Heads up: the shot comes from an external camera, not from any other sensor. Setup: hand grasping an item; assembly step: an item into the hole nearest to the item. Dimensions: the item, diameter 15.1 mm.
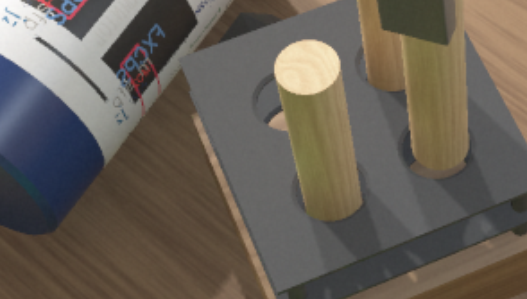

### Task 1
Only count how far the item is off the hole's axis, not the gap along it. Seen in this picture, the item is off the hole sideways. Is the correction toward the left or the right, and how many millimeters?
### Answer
Toward the left, 1.0 mm
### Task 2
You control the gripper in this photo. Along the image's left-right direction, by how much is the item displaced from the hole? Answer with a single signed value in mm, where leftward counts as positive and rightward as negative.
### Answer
-1.0 mm
